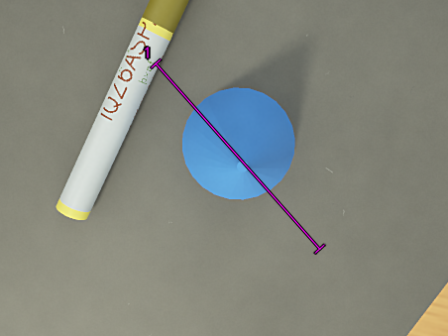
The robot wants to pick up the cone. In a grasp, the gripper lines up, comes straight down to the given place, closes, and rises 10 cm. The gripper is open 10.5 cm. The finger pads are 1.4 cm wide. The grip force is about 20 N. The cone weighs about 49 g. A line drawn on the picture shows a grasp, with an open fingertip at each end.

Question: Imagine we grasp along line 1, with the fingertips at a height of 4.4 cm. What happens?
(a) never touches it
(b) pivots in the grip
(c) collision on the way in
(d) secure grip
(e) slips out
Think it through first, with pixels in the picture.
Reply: Open fingertips: (155, 63) and (319, 248)
Way in: clear.
The fingers overlap it by 1.6 cm from their tips.
Width at the pads: 1.7 cm
Once gripped, the pads press on it about 25° from head-on.
Weight: about 49 g
Center of mass: (239, 149), 0.0 cm horizontally from the middle of where it's gripped
The pads can hold that.
Answer: d
